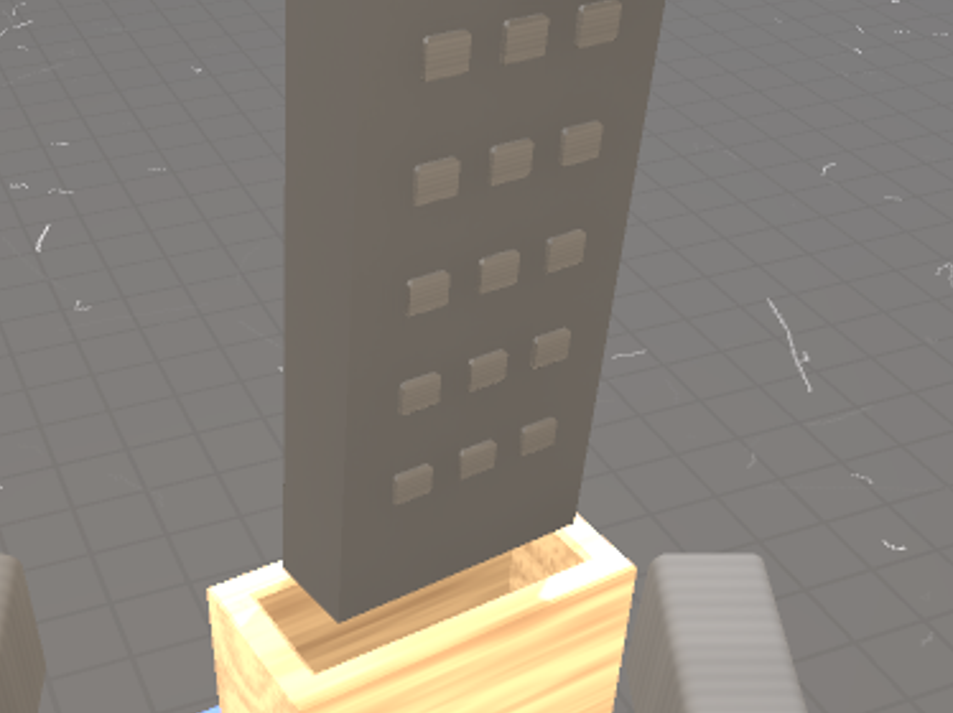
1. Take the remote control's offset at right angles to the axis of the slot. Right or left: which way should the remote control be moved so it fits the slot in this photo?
left
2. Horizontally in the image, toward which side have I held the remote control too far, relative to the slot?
The right.
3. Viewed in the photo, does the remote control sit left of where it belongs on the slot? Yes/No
No
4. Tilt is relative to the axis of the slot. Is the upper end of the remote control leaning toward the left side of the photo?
No
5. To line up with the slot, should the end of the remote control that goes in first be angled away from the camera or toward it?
away
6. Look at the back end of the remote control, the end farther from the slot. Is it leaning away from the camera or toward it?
Away
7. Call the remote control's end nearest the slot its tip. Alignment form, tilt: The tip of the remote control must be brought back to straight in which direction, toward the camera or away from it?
The tip must be brought back 2.3° away from the camera.
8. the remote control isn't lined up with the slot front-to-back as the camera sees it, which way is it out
back, away from the camera
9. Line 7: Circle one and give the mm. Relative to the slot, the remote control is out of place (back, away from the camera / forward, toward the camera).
Back, away from the camera, 1 mm
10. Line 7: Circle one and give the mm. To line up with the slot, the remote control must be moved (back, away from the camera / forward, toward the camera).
Forward, toward the camera, 1 mm
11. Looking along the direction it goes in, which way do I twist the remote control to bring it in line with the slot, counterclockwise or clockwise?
Twist it 4.3° clockwise.
